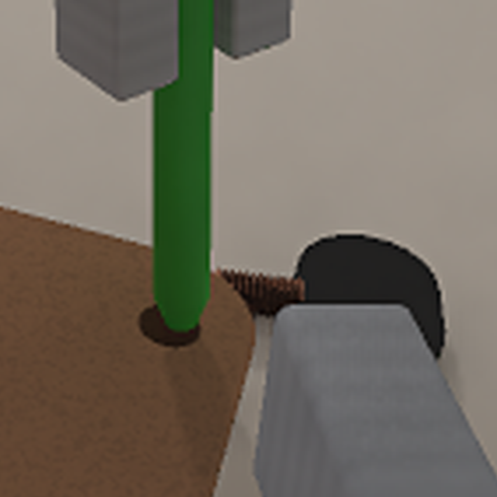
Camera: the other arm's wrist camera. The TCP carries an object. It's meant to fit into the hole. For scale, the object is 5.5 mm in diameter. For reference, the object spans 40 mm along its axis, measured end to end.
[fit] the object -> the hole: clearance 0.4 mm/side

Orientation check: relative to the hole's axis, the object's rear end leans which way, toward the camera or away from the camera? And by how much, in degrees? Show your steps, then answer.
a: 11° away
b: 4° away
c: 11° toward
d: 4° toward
If it were straight, the object would be seen about 49° from end-on
It's seen about 53° from end-on
Its rear end leans 53 - 49 = 4° away from the camera, so its tip points toward the camera
So: b
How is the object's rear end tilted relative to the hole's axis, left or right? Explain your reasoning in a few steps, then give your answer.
Tip at [181, 321]
30 mm back along its center line: [182, 55]
If it were straight, that would be at [241, 73]
The difference has a component of 62.6 px left
At about 11.34 px/mm, that's 62.6 / 11.34 = 5.5 mm
Its rear end leans asin(5.5 / 30) = 11° that way, so its tip points right
So: left
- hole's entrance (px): [169, 325]
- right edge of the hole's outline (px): [201, 333]
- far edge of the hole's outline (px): [174, 305]
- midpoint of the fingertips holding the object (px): [173, 50]
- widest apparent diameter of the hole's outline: 64 px
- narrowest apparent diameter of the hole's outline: 41 px
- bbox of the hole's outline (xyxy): [138, 304, 201, 347]
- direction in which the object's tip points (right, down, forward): [0.11, 0.81, 0.58]
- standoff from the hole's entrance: 0.5 mm
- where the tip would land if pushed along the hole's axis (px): [180, 324]
